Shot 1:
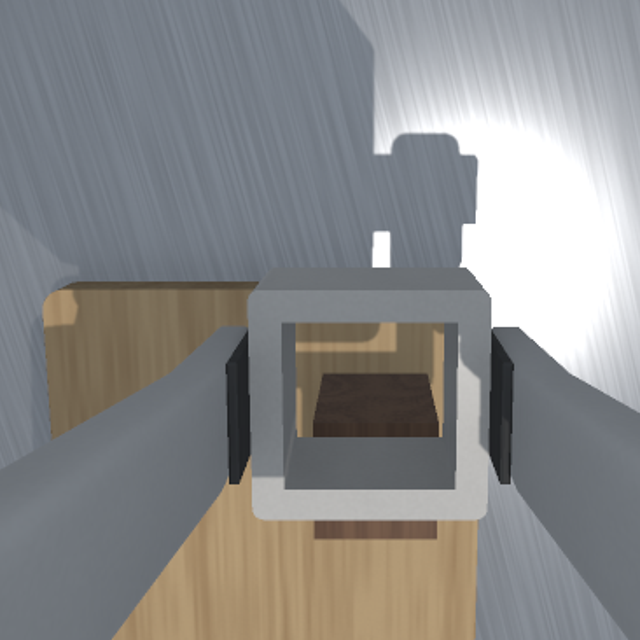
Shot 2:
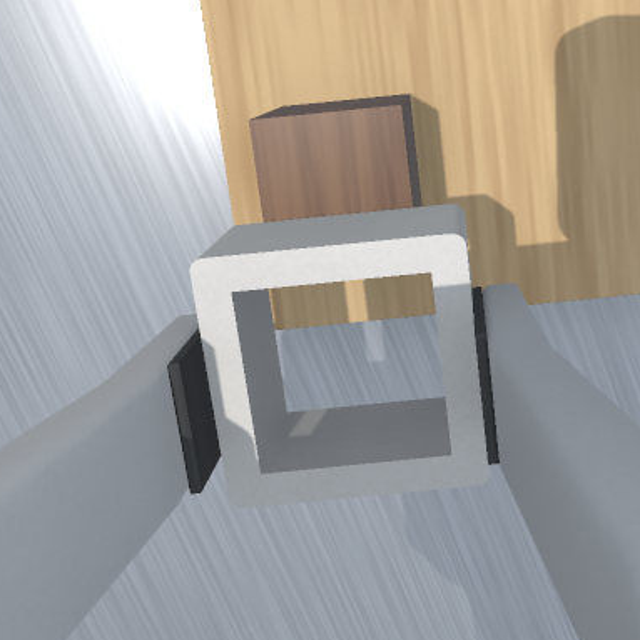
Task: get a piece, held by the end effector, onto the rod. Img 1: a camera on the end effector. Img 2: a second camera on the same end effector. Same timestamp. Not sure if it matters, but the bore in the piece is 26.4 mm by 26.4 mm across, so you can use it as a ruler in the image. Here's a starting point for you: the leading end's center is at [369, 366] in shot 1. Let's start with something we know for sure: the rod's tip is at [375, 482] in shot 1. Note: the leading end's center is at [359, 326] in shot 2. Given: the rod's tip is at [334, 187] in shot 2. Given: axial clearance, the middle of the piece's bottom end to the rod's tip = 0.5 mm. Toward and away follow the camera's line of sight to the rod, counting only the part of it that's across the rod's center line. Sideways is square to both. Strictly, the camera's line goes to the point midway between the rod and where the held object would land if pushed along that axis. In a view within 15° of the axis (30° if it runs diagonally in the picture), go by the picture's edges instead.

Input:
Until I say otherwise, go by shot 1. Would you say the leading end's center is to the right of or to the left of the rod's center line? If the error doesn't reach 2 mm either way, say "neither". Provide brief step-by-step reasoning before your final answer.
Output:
Leading end at [369, 366], rod at [375, 482]
Gap along the axis ≈ 0.5 mm
Pushed straight on, it lands at [369, 366]
Its miss has a component of 5.6 px to the left
Scale that way ≈ 5.5 px/mm
Offset = 5.6 / 5.5 = 1.0 mm
Answer: neither
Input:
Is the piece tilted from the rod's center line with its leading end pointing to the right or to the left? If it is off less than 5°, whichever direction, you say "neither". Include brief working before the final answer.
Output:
Leading end at [369, 366]
10 mm back along its center line: [369, 386]
If it were straight, that would be at [369, 387]
The difference has a component of 0.2 px to the right
At about 6.09 px/mm, that's 0.2 / 6.09 = 0.0 mm
Its tail end leans asin(0.0 / 10) = 0° that way
Answer: neither
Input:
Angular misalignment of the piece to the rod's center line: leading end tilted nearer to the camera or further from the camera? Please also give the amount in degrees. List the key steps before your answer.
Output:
Leading end at [369, 366]
10 mm back along its center line: [369, 386]
If it were straight, that would be at [369, 387]
The difference has a component of 0.9 px nearer to the camera
At about 5.83 px/mm, that's 0.9 / 5.83 = 0.2 mm
Its tail end leans asin(0.2 / 10) = 1° that way, so its leading end points further from the camera
Answer: 1° further
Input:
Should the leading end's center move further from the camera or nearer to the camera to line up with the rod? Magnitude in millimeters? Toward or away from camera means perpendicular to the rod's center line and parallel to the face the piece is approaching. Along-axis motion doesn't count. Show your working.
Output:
Shot 1: leading end at [369, 366], rod at [375, 482]
Shot 2: leading end at [359, 326], rod at [334, 187]
Let g be the gap along the axis, d the offset away from shot 1's camera, and s the offset to the right in shot 1
s ≈ -1.0 mm
In shot 1 it looks -19.3 mm out along the axis: 0.48 g + 0.88 d + 0.01 s = -19.3
In shot 2 it looks 14.9 mm out along the axis: 0.22 g - 0.7 d + 0.68 s = 14.9
Solving: g = 0.4 mm, d = -22.1 mm
Answer: 22.1 mm further
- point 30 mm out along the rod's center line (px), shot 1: [377, 591]
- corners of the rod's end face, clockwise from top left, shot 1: [312, 422], [439, 422], [437, 539], [314, 539]
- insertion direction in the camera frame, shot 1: [0.00, -0.14, 0.99]
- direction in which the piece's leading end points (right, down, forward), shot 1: [0.00, -0.13, 0.99]
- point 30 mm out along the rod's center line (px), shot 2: [299, 233]
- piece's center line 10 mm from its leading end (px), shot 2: [351, 350]
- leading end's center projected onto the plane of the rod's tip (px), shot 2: [359, 325]
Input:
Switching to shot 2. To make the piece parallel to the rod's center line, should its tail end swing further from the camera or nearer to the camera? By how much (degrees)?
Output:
1° nearer
